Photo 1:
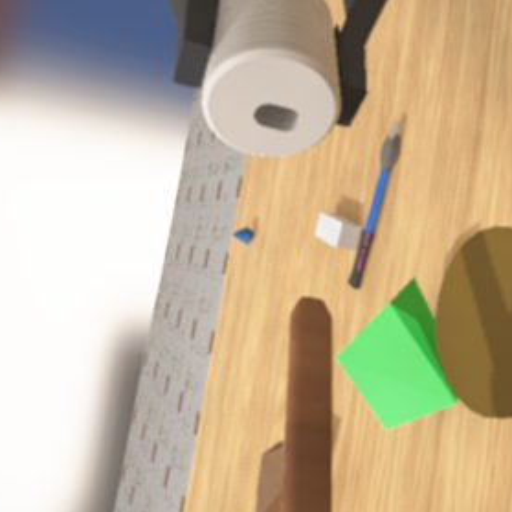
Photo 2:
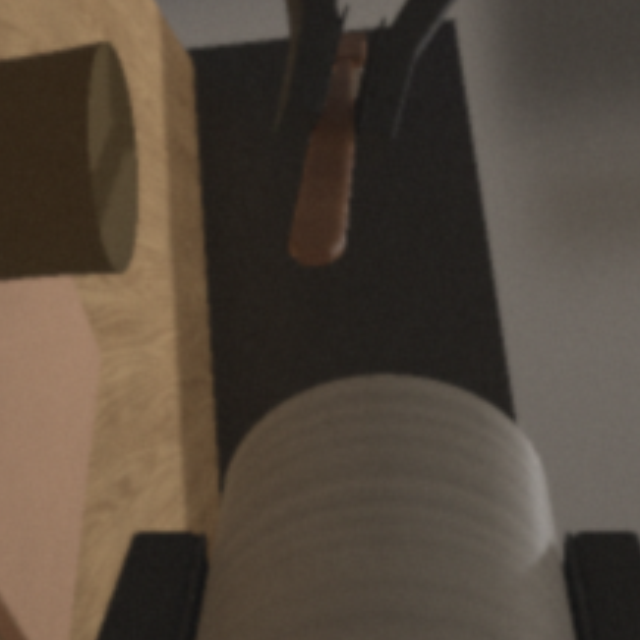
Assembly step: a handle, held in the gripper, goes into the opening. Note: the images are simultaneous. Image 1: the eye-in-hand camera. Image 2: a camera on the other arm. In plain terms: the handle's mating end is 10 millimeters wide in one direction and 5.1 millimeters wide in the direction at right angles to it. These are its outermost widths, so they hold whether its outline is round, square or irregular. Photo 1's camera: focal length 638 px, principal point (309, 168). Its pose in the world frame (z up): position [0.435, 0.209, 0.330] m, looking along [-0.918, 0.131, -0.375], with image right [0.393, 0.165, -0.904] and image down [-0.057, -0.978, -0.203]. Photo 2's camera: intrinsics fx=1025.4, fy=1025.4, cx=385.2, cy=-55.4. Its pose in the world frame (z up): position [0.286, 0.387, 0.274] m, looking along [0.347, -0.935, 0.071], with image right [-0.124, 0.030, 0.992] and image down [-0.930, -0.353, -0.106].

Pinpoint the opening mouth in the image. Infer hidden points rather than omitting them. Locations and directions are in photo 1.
(277, 117)
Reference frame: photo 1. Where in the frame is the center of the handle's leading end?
(311, 300)
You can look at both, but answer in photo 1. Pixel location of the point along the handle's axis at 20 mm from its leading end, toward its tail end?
(309, 387)
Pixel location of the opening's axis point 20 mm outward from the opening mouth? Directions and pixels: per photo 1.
(276, 167)
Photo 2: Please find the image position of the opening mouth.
(366, 508)
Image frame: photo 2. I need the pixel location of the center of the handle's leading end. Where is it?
(314, 256)
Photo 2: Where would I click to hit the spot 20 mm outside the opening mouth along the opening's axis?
(369, 389)
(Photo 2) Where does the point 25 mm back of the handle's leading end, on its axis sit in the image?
(324, 195)
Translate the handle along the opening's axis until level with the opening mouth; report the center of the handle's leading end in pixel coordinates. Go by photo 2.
(284, 533)
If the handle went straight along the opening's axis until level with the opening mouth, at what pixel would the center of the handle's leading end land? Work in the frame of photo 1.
(306, 136)
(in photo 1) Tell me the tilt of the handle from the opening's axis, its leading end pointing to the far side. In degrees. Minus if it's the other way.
-7
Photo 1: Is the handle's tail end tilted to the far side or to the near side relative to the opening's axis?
far side
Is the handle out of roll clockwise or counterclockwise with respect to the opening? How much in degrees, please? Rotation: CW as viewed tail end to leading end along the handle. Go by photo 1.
1° clockwise
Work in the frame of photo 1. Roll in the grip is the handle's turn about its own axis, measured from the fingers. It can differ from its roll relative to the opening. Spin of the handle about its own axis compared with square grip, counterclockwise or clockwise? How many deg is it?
20° clockwise
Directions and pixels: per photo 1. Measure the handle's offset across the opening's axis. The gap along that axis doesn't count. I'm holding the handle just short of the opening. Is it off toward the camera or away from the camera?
It's off away from the camera.
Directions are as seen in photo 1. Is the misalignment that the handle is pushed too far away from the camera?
Yes
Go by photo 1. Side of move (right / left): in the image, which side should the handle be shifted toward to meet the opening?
Left
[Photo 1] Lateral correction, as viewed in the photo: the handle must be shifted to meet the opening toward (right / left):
Left
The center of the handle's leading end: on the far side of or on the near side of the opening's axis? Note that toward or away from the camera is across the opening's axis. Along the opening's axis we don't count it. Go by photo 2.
far side
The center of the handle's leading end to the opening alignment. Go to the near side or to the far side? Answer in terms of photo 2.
near side
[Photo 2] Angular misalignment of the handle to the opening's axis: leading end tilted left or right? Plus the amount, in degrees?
1° left
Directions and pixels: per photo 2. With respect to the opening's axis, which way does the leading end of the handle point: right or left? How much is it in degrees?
1° left
